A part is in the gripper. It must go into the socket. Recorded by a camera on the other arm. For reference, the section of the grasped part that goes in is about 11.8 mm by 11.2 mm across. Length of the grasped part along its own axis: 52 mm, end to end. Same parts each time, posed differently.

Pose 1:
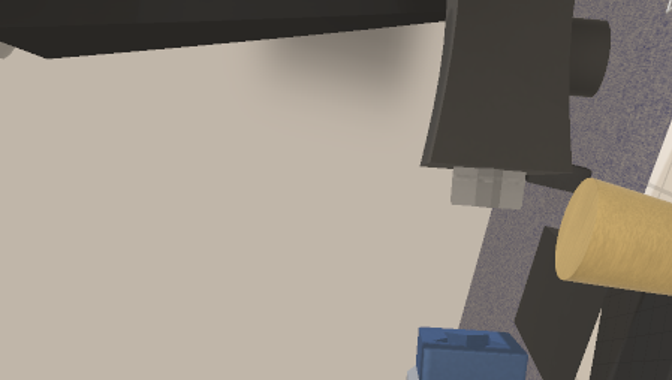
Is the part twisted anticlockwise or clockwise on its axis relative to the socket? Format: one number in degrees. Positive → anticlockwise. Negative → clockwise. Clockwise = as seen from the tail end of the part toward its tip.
0
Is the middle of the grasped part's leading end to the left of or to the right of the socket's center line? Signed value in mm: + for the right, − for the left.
0.0
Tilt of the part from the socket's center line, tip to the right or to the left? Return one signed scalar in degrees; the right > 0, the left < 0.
0

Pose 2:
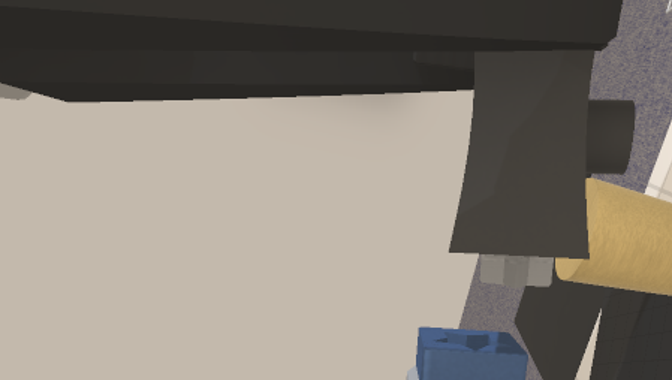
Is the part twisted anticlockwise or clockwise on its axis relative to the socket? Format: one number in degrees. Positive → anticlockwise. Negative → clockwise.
-12
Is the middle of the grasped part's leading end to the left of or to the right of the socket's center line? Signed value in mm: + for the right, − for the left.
+6.6
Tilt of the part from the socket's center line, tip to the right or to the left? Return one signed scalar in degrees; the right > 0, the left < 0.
+2

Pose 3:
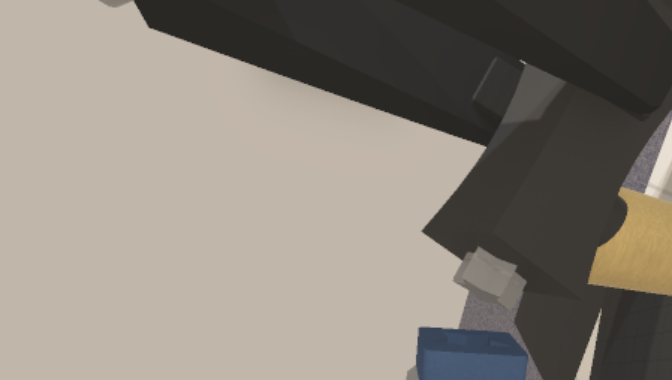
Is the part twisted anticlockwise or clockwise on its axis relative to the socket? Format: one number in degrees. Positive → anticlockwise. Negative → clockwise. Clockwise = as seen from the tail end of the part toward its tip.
+20
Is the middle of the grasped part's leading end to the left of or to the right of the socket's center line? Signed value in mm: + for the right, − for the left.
+1.0
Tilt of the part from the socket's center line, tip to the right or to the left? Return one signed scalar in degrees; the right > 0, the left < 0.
-23

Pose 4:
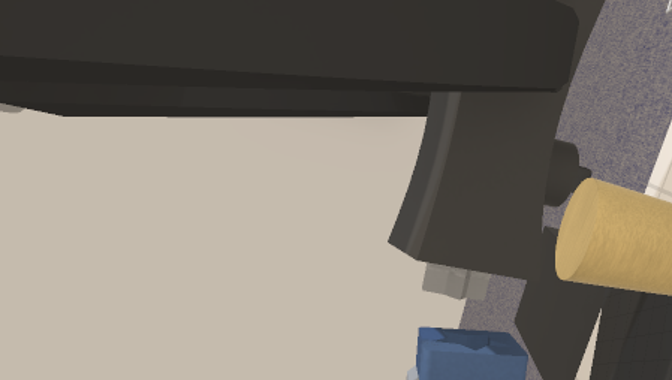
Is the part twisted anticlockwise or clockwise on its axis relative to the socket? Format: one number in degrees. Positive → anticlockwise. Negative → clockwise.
+10
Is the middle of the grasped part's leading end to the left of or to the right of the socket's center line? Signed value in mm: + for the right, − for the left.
-4.3
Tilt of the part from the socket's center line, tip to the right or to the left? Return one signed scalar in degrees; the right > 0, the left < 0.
-7

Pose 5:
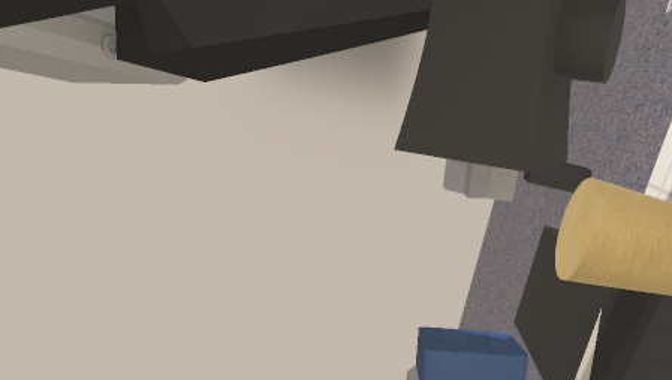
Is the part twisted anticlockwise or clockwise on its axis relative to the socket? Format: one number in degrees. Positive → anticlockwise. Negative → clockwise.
-26
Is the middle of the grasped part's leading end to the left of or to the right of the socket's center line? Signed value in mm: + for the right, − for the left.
-0.8
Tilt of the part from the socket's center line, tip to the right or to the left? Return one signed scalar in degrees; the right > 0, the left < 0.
-3

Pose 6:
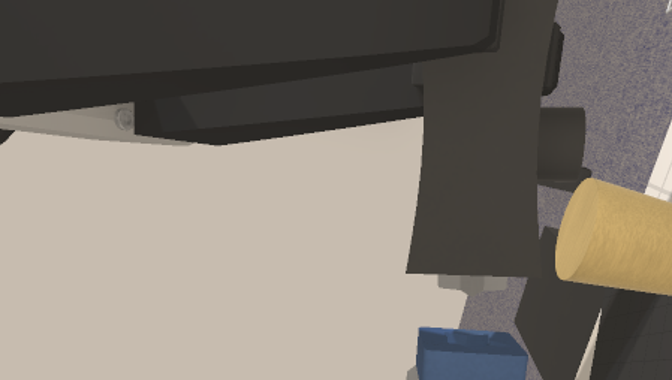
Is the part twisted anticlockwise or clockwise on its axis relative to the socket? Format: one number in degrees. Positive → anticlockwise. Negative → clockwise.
-8
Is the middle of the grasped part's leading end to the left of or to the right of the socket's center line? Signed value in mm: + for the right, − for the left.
-0.7
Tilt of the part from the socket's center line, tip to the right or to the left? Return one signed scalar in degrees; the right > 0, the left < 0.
+3

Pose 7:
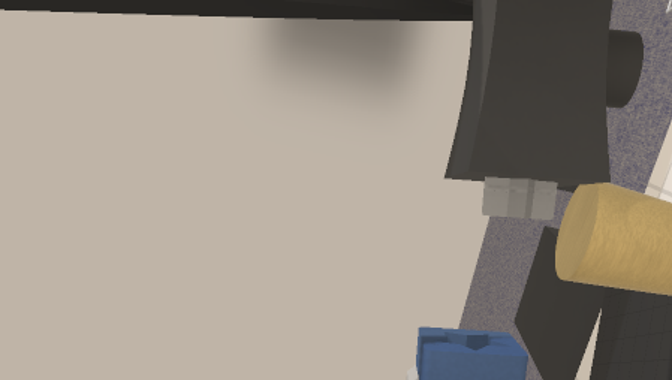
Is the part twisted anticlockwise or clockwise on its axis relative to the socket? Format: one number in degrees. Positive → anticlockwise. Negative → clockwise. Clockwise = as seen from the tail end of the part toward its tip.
+2
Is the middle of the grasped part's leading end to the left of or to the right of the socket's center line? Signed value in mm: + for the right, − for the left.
+5.1
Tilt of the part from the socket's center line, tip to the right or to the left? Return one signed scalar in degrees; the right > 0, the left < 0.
0

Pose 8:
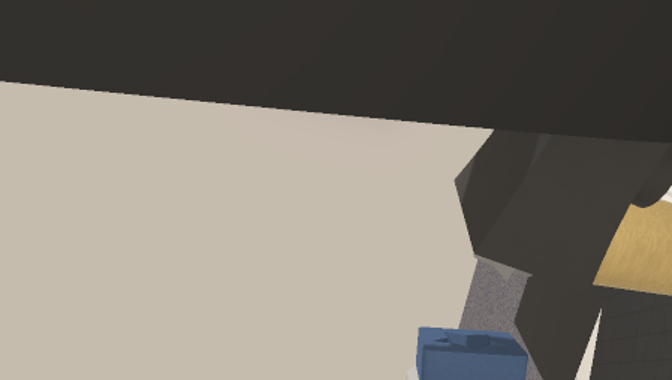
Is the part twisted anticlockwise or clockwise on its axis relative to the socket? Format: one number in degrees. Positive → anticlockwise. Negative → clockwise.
+8
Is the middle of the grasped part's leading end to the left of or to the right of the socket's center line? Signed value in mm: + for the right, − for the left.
+3.8
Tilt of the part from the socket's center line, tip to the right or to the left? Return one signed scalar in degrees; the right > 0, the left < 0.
-23
